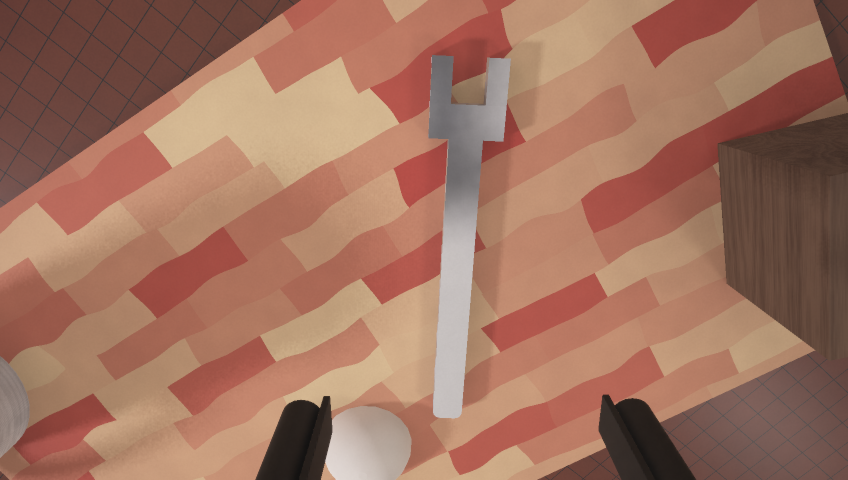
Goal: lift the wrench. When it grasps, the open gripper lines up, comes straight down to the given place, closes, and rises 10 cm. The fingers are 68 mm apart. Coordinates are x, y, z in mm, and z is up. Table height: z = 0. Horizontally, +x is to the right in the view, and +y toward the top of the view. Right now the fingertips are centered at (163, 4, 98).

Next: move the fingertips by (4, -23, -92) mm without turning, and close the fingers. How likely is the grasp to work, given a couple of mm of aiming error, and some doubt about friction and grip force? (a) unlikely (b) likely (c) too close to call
c

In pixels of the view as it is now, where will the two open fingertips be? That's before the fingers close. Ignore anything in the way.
(378, 323) and (537, 322)

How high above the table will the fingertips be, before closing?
7 mm
